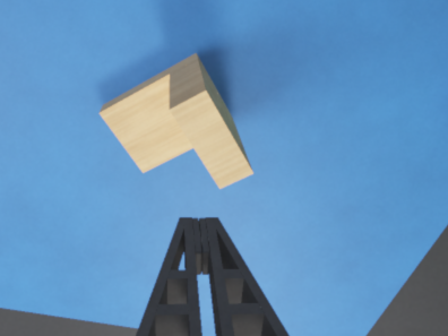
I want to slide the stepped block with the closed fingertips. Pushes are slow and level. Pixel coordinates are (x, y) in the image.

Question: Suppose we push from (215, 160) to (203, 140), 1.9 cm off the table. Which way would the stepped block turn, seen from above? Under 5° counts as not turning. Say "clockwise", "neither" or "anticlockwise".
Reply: neither
